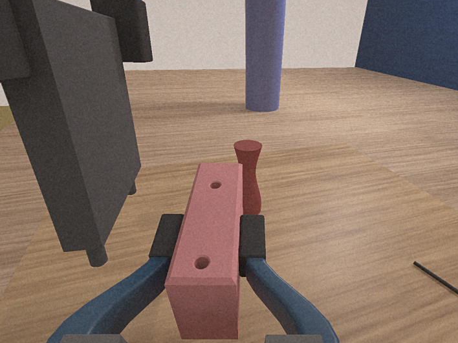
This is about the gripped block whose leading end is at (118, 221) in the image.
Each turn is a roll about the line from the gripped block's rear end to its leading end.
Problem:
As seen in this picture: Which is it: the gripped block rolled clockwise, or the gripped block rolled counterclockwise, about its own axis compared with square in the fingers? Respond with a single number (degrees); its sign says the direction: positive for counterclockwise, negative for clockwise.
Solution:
11

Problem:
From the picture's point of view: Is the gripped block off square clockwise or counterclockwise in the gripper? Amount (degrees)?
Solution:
counterclockwise, 11°

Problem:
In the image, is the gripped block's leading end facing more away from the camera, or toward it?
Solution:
away

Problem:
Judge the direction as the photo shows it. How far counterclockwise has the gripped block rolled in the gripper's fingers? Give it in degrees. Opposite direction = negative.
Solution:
11

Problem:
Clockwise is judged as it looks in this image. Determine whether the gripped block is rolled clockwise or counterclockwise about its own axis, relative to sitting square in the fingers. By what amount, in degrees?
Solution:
counterclockwise, 11°
